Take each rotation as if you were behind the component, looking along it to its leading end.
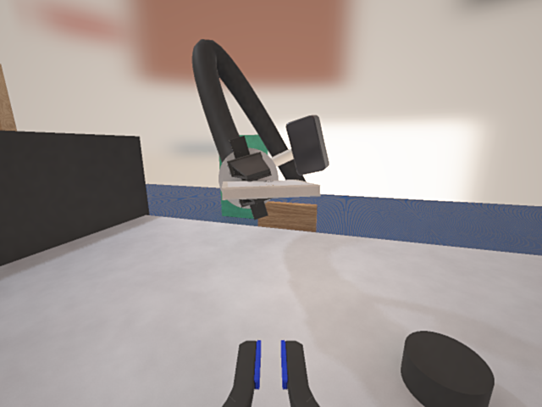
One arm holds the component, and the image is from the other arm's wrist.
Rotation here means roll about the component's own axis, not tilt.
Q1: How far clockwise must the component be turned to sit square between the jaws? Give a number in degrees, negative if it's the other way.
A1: 15
